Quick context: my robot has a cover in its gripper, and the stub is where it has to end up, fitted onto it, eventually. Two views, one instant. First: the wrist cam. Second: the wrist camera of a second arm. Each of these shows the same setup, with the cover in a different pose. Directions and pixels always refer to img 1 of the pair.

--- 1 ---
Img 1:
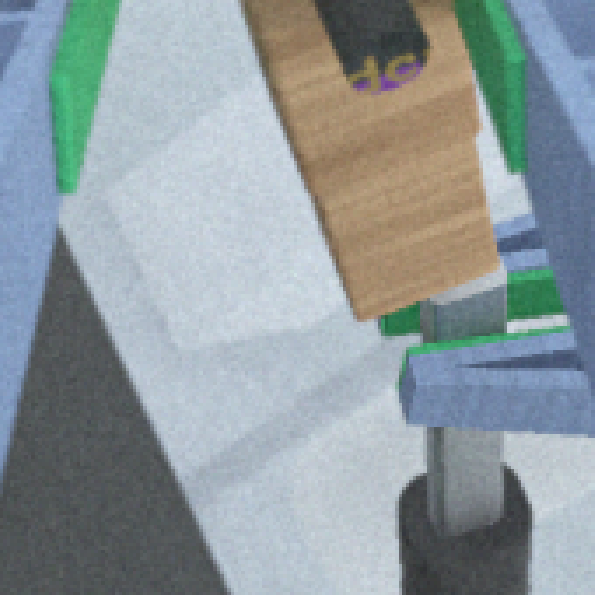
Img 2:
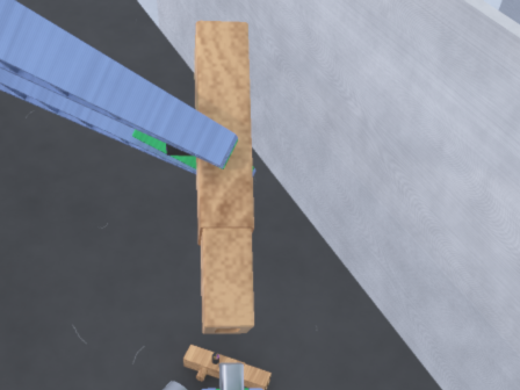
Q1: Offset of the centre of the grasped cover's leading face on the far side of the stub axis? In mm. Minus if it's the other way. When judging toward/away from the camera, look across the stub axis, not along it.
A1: -2.1
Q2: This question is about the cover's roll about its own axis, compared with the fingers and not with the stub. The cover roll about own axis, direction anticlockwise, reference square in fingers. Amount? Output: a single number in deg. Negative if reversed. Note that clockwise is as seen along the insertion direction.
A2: 16
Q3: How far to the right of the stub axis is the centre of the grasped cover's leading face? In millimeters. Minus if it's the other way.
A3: -5.2

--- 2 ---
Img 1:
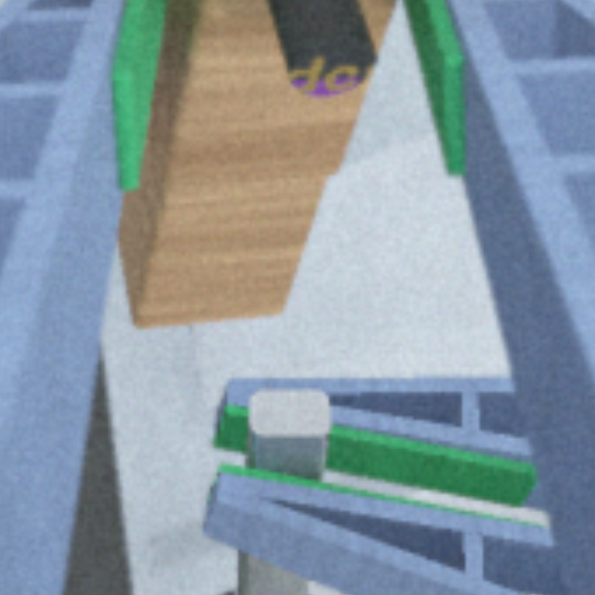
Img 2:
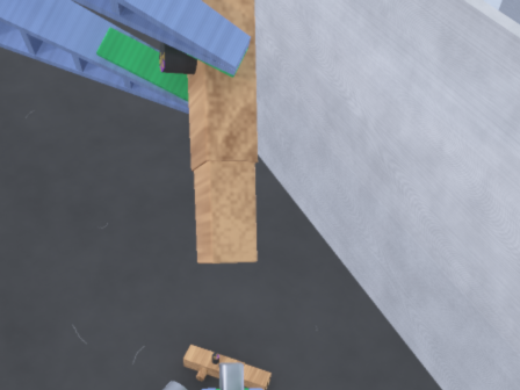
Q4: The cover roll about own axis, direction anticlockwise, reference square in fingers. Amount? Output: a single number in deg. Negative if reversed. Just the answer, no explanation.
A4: 11
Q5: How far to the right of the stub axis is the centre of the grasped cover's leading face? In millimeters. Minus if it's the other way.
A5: -10.3
